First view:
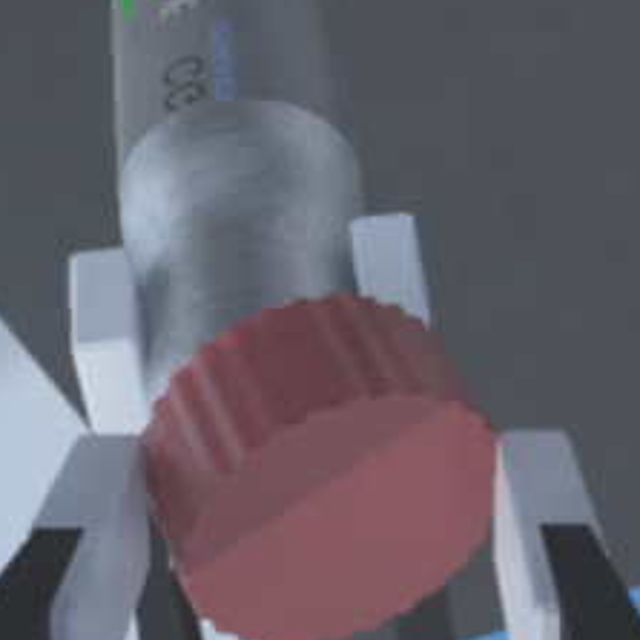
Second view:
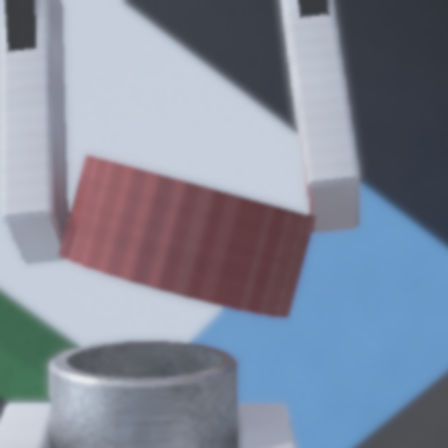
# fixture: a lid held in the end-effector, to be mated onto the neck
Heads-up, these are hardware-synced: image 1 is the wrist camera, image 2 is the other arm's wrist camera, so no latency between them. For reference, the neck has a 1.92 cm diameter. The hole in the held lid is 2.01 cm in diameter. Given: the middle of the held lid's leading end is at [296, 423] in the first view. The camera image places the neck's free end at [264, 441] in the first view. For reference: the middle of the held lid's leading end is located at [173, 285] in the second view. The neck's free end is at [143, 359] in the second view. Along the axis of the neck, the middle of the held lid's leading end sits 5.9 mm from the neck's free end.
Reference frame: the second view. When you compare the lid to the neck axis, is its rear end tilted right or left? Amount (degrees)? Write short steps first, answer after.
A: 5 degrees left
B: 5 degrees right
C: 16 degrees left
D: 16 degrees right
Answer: Leading end at [173, 285]
10 mm back along its center line: [198, 196]
If it were straight, that would be at [173, 193]
The difference has a component of 24.9 px right
At about 9.31 px/mm, that's 24.9 / 9.31 = 2.7 mm
Its rear end leans asin(2.7 / 10) = 16° that way, so its leading end points left
Answer: D

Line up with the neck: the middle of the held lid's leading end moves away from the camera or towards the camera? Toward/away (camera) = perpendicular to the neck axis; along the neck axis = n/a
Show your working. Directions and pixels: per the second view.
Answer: The second view: leading end at [173, 285], neck at [143, 359]
The first view: leading end at [296, 423], neck at [264, 441]
Let g be the gap along the axis, d the offset away from the second view's camera, and s the offset to the right in the second view
s ≈ 3.2 mm
In the second view it looks 7.9 mm out along the axis: 0.97 g + 0.23 d = 7.9
In the first view it looks -1.1 mm out along the axis: 0.8 g - 0.6 d - 0.03 s = -1.1
Solving: g = 5.9 mm, d = 9.5 mm
Answer: towards

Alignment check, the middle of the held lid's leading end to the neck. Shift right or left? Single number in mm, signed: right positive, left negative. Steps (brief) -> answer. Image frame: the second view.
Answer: Leading end at [173, 285], neck at [143, 359]
Gap along the axis ≈ 5.9 mm
Pushed straight on, it lands at [174, 339]
Its miss has a component of 30.2 px right
Scale that way ≈ 9.54 px/mm
Offset = 30.2 / 9.54 = 3.2 mm
Answer: -3.2

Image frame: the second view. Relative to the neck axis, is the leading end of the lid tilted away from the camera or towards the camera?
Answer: towards
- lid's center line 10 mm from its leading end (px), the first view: [342, 513]
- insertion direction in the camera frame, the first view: [-0.11, -0.69, 0.72]
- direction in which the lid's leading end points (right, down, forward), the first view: [-0.36, -0.56, 0.75]
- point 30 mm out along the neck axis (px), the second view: [141, 61]
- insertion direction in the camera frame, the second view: [0.00, 0.99, 0.11]
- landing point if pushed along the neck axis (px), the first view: [289, 364]

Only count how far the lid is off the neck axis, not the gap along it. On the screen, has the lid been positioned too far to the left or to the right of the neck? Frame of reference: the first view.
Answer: It has been positioned too far to the right.
